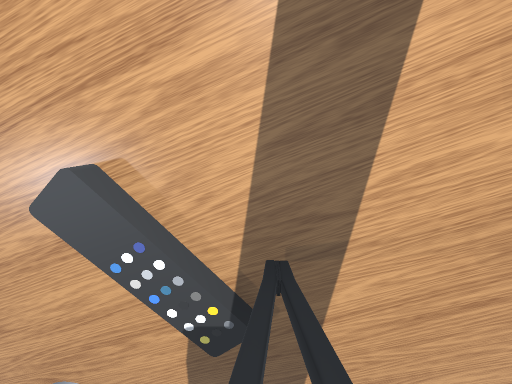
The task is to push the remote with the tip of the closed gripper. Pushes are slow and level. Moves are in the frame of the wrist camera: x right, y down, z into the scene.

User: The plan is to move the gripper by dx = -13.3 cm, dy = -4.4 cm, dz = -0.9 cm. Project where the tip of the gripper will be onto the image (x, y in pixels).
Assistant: [56, 200]

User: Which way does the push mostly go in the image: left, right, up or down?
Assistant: left

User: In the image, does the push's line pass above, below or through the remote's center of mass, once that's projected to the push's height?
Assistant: Above it

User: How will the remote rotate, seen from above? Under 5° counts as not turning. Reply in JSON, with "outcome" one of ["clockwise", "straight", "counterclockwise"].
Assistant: {"outcome": "counterclockwise"}

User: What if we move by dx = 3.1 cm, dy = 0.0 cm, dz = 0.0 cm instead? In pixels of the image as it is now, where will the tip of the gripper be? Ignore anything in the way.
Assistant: [325, 267]
